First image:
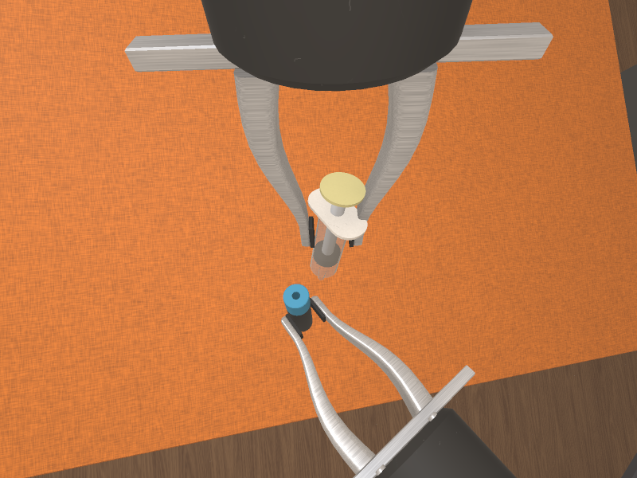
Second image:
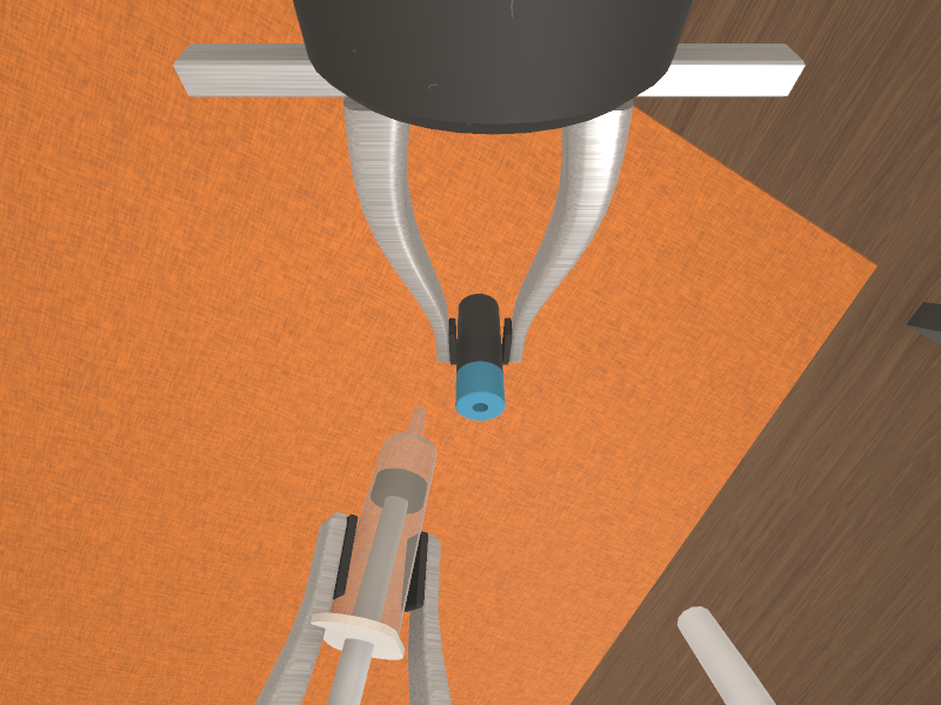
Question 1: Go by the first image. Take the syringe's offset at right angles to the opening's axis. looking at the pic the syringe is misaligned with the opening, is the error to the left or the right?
to the right
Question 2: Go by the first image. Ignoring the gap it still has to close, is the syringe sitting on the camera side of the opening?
No
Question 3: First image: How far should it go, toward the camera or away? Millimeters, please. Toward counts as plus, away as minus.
+9.6 mm
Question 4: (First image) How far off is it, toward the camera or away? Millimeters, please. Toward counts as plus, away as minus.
-9.6 mm
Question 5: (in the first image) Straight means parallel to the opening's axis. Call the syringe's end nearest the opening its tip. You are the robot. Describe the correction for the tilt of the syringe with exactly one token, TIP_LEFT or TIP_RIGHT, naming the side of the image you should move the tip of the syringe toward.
TIP_RIGHT
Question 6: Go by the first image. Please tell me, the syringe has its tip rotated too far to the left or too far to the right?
Too far to the left.
